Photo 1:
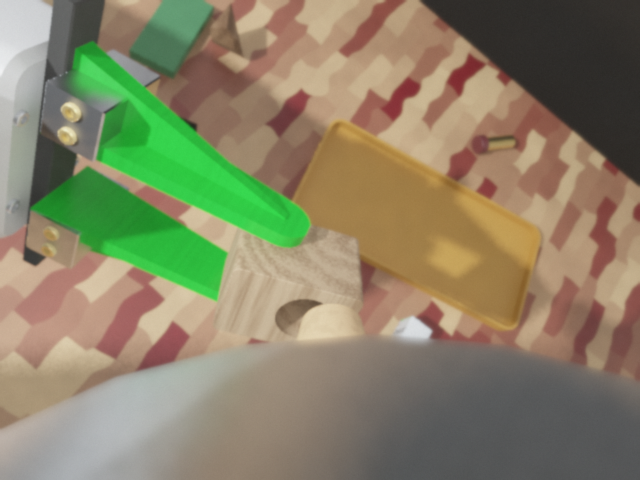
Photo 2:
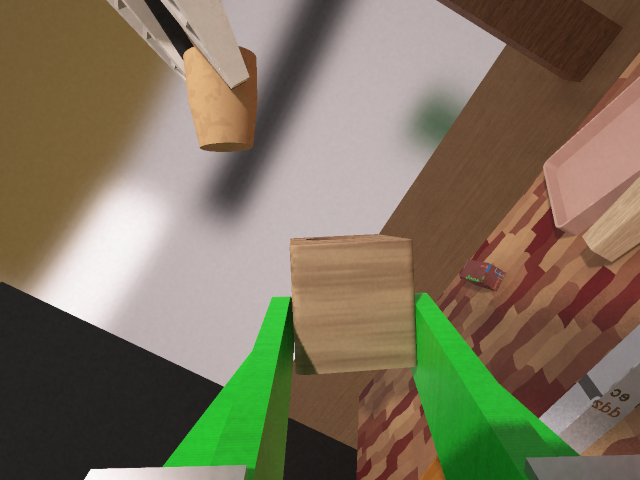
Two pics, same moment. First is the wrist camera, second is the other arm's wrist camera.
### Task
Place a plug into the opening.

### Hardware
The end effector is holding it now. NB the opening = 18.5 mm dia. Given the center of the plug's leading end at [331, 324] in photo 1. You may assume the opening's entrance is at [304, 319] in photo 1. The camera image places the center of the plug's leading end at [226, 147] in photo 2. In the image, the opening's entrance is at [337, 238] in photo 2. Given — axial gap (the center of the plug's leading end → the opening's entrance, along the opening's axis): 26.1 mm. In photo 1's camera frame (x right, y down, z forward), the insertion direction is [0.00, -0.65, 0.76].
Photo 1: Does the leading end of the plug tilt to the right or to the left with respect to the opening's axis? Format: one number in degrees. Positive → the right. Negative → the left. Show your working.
Leading end at [331, 324]
10 mm back along its center line: [332, 359]
If it were straight, that would be at [332, 360]
The difference has a component of 0.1 px to the left
At about 4.61 px/mm, that's 0.1 / 4.61 = 0.0 mm
Its rear end leans asin(0.0 / 10) = 0° that way
=> 0
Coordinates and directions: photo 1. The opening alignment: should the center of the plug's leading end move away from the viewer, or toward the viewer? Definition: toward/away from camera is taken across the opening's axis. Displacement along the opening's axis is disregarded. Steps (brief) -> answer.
Photo 1: leading end at [331, 324], opening at [304, 319]
Photo 2: leading end at [226, 147], opening at [337, 238]
Let g be the gap along the axis, d the offset away from photo 1's camera, and s the offset to the right in photo 1
s ≈ 7.1 mm
In photo 1 it looks 1.0 mm out along the axis: 0.76 g + 0.65 d - 0.02 s = 1.0
In photo 2 it looks -28.9 mm across the axis (right is positive): 0.89 d - 0.45 s = -28.9
Solving: g = 26.2 mm, d = -28.9 mm
=> away
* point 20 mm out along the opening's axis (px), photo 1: [303, 375]
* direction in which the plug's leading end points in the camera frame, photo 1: [0.00, -0.64, 0.77]
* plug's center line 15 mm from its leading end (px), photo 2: [222, 91]
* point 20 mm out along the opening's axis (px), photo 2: [334, 167]
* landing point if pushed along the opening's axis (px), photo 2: [232, 243]
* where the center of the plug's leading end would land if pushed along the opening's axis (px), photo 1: [329, 249]
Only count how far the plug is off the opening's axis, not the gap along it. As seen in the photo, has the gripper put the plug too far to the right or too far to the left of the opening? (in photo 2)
It has put it too far to the left.
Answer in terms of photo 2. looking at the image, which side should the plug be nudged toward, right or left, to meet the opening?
right
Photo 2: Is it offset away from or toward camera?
Toward
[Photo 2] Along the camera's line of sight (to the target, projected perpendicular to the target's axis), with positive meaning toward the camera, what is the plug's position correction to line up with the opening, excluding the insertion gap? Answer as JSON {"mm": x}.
{"mm": -3.0}
